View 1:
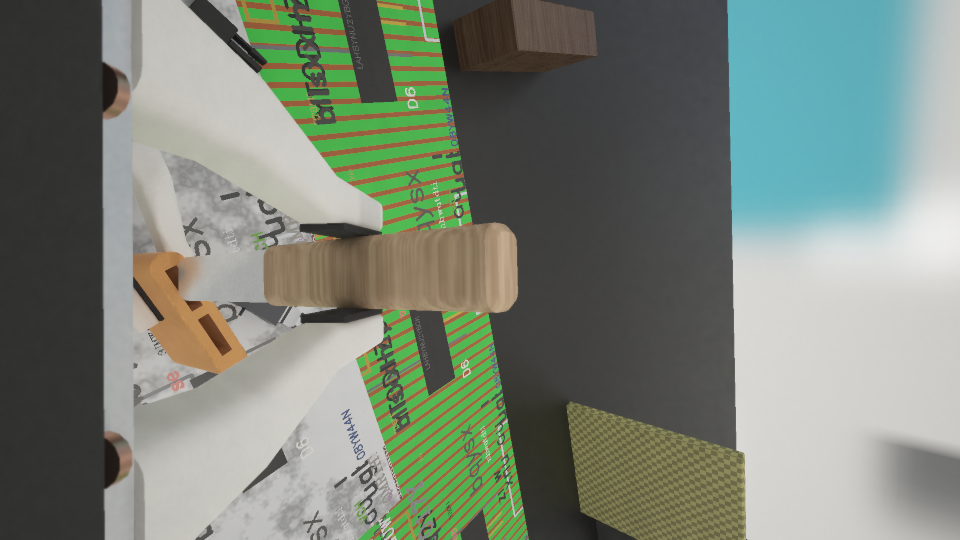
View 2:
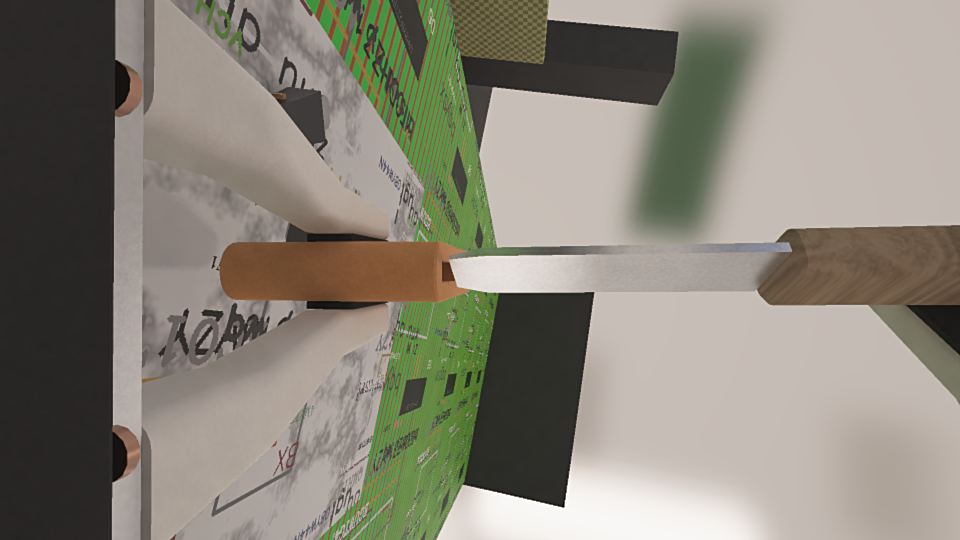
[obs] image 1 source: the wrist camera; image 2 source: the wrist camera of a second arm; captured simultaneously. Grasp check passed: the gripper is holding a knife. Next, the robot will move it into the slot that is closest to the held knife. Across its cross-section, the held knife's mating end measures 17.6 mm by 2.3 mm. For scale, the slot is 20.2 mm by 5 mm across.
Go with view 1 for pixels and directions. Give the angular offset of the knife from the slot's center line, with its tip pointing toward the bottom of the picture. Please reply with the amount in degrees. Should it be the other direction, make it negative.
1
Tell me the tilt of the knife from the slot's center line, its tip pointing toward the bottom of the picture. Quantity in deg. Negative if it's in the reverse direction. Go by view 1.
1
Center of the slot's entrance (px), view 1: [184, 288]
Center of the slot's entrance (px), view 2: [449, 271]
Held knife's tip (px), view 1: [180, 279]
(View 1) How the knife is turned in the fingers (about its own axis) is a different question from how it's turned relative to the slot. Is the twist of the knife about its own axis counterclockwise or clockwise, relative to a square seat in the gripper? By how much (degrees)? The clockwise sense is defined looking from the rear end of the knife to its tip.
0°
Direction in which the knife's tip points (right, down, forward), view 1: [-0.83, 0.03, 0.56]
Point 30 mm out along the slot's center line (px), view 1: [219, 289]
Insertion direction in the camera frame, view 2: [-0.99, 0.00, 0.10]
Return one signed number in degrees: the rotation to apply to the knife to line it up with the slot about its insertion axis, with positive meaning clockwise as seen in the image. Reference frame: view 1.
-30
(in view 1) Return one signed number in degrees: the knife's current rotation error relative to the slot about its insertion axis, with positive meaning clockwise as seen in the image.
30
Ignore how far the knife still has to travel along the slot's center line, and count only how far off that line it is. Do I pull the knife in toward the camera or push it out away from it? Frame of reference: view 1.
Push it out away from the camera, 2.6 mm.
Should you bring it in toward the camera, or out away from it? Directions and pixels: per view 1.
Out away from it
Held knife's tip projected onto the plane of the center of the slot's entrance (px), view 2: [446, 271]
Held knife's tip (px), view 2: [453, 271]
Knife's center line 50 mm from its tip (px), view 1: [243, 276]
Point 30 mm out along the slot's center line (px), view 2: [569, 272]
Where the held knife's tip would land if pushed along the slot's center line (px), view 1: [178, 279]
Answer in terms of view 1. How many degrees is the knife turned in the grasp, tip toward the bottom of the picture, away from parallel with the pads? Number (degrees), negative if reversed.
1
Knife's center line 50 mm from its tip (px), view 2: [669, 269]
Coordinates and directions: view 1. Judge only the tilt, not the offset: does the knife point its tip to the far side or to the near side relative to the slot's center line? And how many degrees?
0°
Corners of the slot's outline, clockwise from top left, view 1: [164, 271], [176, 265], [203, 305], [192, 311]
